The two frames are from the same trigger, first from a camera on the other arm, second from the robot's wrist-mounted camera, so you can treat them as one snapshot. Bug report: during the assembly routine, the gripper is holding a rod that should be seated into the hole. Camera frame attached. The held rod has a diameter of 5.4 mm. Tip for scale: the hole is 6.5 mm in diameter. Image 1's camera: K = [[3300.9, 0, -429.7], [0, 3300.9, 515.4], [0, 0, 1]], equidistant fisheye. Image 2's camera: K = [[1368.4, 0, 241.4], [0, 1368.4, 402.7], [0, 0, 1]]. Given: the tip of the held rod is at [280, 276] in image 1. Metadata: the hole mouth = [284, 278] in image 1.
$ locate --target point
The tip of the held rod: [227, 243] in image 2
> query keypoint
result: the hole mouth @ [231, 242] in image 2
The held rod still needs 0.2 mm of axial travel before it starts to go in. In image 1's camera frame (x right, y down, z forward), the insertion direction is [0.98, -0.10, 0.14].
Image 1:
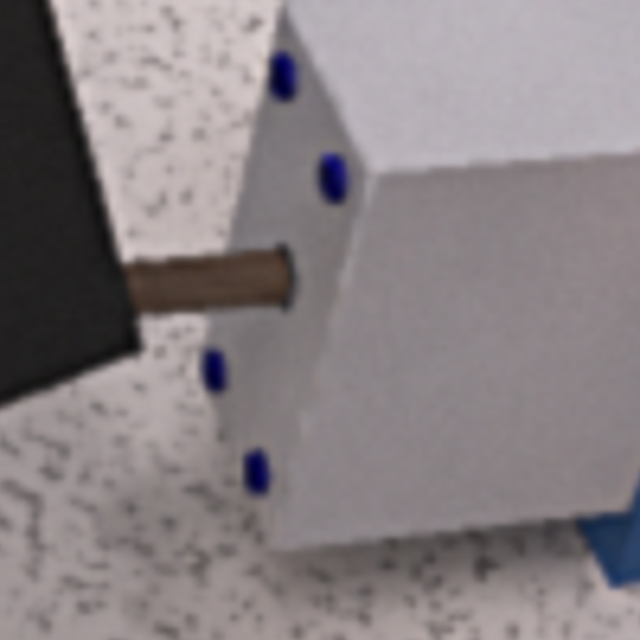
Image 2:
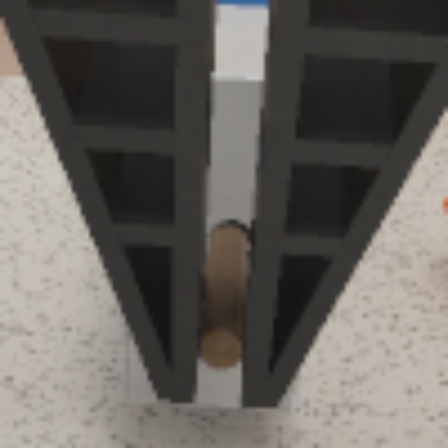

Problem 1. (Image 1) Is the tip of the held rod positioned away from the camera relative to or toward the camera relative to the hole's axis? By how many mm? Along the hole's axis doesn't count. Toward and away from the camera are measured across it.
away, 0.5 mm

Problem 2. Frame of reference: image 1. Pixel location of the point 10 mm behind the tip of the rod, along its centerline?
[181, 285]

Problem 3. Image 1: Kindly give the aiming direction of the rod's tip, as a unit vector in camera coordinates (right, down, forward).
[0.98, -0.10, 0.14]

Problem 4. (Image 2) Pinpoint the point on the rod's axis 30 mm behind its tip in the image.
[221, 339]

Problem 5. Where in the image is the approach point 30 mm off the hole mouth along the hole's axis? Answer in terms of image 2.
[226, 338]

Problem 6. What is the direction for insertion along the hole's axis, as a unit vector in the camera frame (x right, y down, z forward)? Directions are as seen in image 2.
[0.01, -0.48, 0.88]

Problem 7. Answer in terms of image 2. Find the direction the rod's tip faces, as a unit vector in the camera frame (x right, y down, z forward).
[0.01, -0.48, 0.88]

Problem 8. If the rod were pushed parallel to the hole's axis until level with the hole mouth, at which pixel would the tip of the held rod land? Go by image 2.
[227, 243]

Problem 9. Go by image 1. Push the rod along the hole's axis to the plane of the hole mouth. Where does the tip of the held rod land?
[282, 276]

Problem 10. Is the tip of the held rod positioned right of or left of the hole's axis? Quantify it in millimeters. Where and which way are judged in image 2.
left, 0.5 mm
